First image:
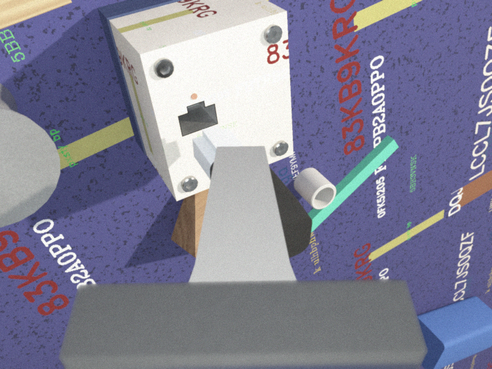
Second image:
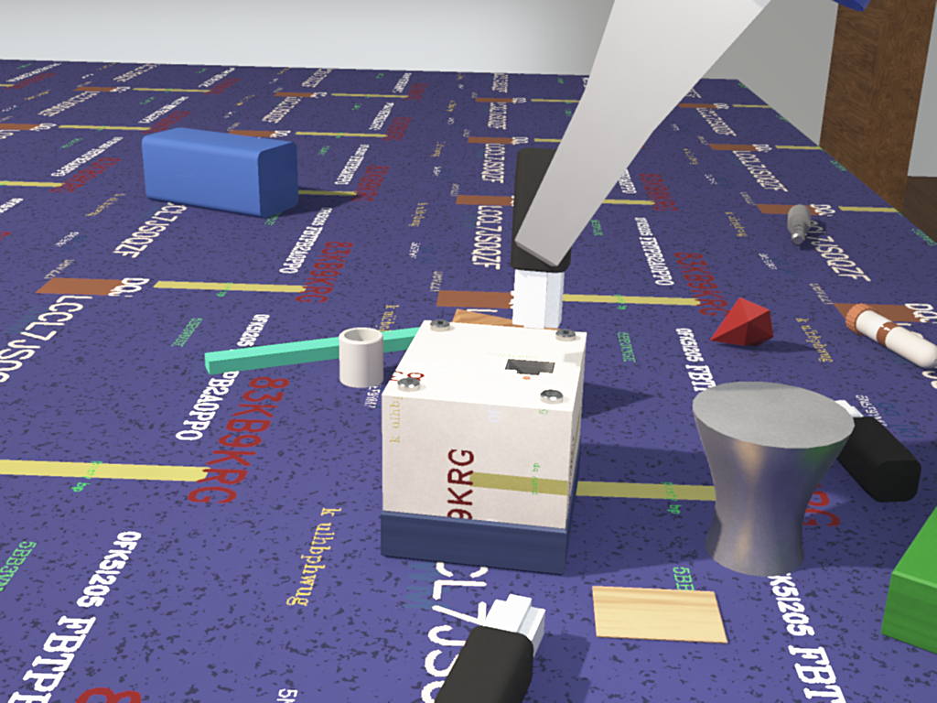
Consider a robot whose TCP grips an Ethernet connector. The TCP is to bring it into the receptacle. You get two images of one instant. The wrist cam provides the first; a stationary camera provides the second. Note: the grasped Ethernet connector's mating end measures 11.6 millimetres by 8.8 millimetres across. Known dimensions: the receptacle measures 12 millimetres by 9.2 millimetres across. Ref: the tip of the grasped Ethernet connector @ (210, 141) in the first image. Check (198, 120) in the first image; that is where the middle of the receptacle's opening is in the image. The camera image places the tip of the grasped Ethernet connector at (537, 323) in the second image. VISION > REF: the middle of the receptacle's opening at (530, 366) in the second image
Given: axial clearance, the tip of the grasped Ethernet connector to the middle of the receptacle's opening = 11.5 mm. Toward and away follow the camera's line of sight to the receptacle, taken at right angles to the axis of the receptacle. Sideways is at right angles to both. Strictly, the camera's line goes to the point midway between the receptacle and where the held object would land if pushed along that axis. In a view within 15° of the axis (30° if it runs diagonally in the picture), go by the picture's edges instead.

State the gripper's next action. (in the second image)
Swing the Ethernet connector's back end 6° toward the camera, pivoting on its tip. Roll it 3° counterclockwise, as seen from its back end. Shift the Ethernet connector 1 mm left and 1 mm toward the camera. Then guide it straight in.
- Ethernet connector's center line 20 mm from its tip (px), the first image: (241, 182)
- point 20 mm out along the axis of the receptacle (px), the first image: (226, 150)
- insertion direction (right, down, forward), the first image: [-0.46, -0.53, 0.71]
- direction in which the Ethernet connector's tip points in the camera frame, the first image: [-0.46, -0.60, 0.65]
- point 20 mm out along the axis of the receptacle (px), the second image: (533, 293)
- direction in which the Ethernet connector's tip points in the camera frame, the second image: [-0.04, 0.96, 0.28]
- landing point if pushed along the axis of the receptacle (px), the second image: (535, 364)
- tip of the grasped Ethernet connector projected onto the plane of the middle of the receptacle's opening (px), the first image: (195, 124)
